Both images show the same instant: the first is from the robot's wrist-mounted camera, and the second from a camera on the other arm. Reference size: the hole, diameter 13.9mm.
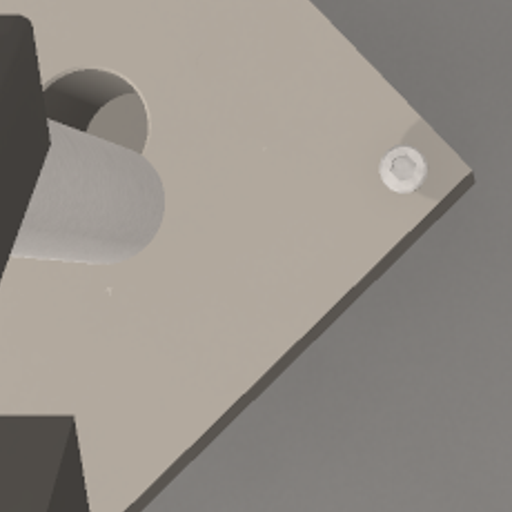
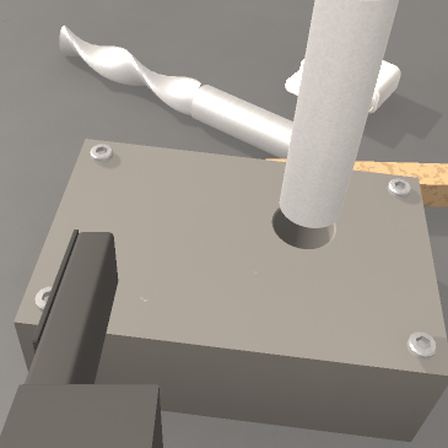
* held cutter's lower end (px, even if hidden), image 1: [109, 205]
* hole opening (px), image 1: [87, 128]
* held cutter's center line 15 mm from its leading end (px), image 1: [69, 196]
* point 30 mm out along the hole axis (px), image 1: [13, 103]
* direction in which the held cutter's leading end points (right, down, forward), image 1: [0.04, 0.23, 0.97]
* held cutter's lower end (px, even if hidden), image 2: [309, 210]
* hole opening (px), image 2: [304, 224]
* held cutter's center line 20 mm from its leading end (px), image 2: [327, 128]
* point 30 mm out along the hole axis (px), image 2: [328, 121]
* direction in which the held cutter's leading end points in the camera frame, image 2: [-0.07, 0.73, 0.68]
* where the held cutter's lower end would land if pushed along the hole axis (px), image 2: [296, 262]
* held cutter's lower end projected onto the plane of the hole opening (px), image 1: [143, 210]
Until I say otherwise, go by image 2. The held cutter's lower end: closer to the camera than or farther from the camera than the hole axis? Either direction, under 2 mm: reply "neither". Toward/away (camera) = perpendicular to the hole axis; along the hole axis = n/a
closer
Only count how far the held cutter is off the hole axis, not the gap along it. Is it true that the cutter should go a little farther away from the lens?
Yes
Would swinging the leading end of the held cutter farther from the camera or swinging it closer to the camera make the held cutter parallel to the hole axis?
farther
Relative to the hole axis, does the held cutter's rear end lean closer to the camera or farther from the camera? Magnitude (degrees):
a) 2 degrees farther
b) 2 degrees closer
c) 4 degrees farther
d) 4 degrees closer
a
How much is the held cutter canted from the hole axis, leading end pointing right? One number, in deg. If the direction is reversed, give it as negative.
+1
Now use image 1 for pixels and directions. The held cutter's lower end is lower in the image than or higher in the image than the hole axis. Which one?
lower
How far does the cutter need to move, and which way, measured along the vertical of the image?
9.3 mm toward the top
